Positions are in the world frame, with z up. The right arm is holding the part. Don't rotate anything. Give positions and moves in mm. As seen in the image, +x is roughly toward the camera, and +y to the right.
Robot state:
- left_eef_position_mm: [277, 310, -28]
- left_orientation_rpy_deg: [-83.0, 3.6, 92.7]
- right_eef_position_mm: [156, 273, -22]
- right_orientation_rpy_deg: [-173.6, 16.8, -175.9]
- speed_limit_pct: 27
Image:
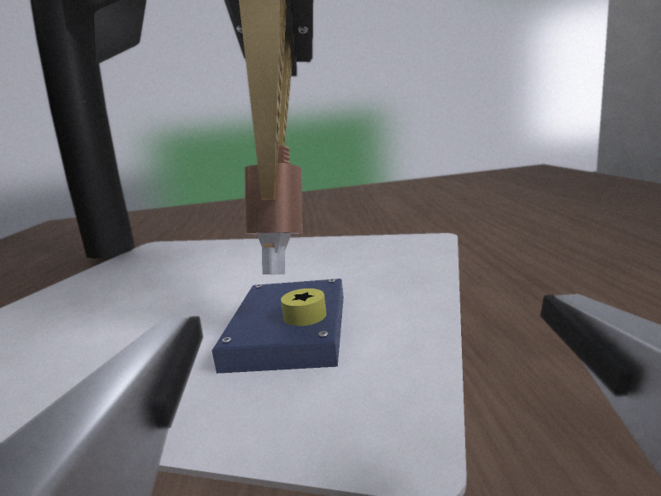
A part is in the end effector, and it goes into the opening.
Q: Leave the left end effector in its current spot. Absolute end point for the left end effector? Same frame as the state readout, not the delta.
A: [277, 310, -28]

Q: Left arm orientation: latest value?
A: [-83.0, 3.6, 92.7]
